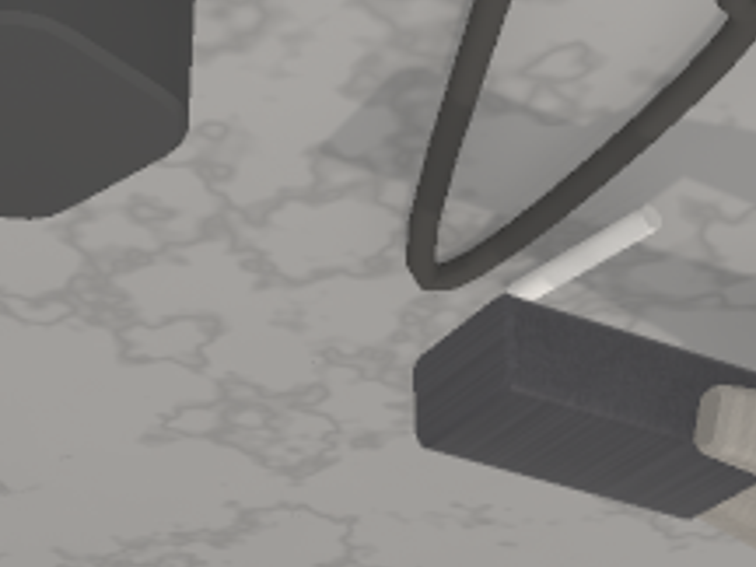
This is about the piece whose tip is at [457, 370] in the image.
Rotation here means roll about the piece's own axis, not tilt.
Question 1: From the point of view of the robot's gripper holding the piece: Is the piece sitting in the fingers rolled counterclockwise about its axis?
No
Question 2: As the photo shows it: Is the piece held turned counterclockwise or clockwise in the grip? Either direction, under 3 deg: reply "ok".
Counterclockwise
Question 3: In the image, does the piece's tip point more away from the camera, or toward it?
Toward
